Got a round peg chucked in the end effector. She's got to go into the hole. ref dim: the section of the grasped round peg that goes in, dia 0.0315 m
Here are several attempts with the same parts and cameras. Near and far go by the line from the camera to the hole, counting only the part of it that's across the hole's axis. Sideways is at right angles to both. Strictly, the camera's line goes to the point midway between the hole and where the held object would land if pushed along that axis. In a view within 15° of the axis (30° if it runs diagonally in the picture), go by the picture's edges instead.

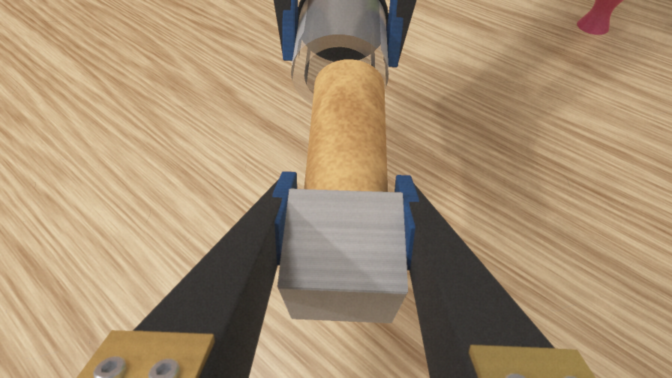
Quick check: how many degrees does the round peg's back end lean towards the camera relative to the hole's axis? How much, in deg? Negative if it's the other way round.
-2
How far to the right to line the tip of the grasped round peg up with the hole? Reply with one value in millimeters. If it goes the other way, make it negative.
-4.5
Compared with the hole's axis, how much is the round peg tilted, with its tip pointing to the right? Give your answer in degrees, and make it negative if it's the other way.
0
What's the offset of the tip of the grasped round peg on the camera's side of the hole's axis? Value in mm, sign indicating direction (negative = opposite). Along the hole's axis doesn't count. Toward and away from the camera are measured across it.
-3.1
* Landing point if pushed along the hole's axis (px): (349, 83)
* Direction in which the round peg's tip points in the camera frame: [0.04, -0.85, 0.53]

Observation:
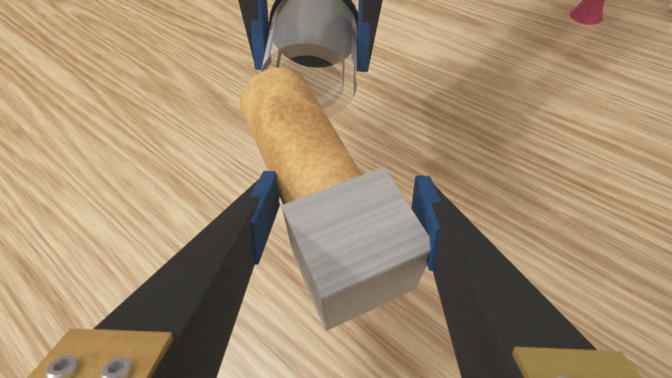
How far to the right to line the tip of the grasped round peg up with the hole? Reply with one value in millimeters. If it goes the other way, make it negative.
14.5
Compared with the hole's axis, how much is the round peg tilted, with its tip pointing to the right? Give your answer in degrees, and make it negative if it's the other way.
-26
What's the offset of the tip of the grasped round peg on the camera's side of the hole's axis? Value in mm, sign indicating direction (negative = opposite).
-4.3
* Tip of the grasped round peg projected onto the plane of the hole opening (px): (276, 86)
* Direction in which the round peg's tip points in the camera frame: [-0.41, -0.76, 0.50]

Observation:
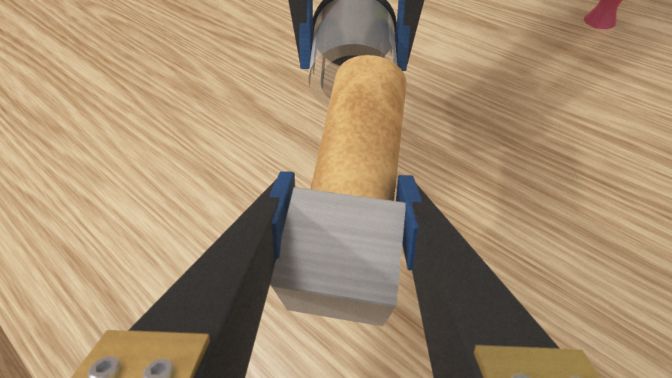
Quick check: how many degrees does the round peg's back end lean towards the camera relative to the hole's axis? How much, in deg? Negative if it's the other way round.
-6
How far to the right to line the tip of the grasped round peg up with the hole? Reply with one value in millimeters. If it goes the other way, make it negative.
-8.2
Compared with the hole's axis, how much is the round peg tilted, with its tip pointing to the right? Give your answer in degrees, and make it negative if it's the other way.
7
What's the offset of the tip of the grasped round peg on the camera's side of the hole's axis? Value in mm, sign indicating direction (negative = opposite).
12.0
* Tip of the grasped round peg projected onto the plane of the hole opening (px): (370, 62)
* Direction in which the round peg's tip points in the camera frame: [0.16, -0.87, 0.46]

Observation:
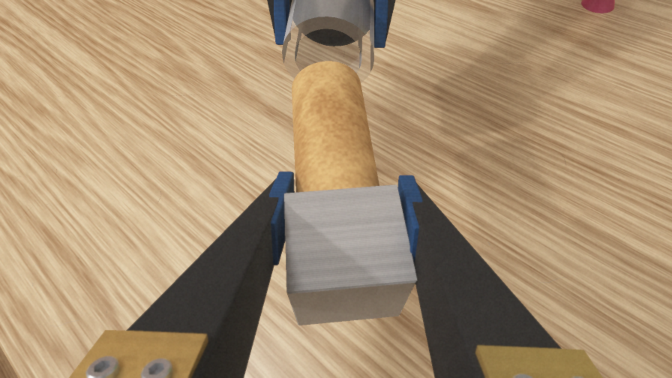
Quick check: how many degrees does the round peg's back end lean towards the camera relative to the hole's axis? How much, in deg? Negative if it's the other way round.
1
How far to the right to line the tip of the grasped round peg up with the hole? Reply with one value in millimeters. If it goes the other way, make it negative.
-0.6
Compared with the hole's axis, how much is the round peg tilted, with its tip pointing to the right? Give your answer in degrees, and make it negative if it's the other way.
-8
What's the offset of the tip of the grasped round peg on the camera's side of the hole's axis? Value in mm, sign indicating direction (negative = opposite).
-2.4
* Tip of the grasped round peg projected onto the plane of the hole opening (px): (329, 63)
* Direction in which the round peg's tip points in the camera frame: [-0.09, -0.84, 0.54]

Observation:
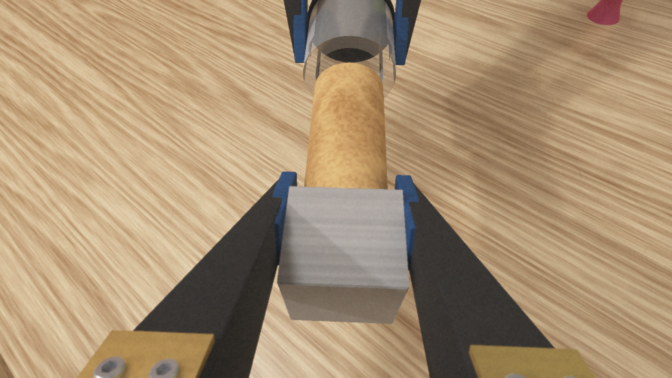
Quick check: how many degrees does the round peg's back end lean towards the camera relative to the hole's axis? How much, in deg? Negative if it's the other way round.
0
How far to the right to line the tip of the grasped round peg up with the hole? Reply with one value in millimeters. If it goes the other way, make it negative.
0.0
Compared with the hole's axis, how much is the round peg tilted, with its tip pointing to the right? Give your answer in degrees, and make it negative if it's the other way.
0
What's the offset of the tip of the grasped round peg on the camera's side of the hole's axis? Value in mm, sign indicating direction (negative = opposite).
0.0
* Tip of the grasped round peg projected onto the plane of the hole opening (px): (349, 77)
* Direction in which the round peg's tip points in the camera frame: [0.04, -0.83, 0.56]

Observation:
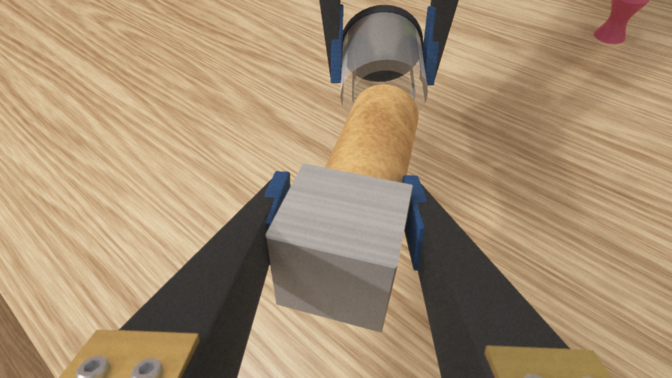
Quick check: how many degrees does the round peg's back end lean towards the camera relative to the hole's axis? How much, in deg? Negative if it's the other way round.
13
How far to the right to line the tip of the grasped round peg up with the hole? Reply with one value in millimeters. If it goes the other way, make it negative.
-0.3
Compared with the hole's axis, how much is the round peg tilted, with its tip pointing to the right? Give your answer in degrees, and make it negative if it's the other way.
11
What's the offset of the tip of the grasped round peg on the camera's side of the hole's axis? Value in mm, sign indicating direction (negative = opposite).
2.2
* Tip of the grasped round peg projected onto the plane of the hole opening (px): (384, 93)
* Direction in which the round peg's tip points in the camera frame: [0.26, -0.66, 0.70]

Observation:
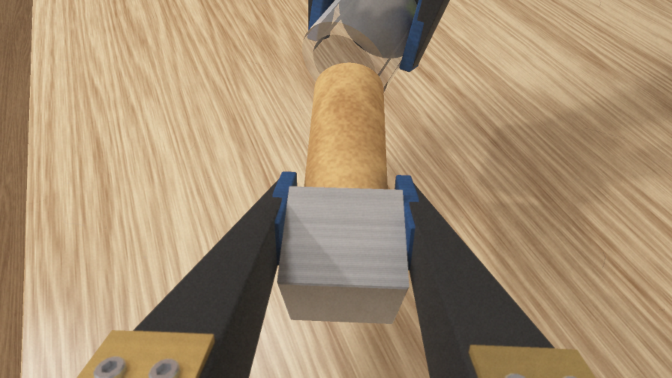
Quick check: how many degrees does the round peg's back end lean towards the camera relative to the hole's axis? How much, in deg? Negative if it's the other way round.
13
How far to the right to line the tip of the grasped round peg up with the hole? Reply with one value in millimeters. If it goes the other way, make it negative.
-8.4
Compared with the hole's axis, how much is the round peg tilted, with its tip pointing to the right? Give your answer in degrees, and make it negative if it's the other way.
-22
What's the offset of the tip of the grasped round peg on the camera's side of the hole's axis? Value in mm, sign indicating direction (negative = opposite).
-2.8
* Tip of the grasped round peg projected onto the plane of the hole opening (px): (355, 81)
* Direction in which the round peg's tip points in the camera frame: [0.04, -0.83, 0.56]

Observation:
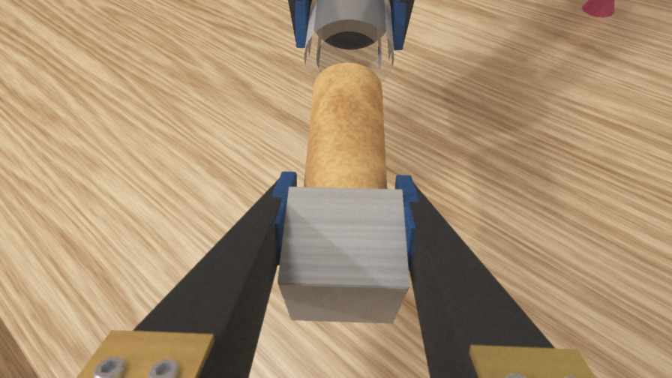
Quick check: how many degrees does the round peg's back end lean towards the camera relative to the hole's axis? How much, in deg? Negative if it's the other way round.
0
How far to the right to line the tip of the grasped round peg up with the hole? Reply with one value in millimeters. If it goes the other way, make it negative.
0.2
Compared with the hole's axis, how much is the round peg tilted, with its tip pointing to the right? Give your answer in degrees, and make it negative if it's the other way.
0
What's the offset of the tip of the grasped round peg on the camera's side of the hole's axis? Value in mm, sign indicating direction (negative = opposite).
-0.1
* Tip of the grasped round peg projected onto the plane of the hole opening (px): (348, 60)
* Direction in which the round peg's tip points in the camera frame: [0.03, -0.83, 0.56]
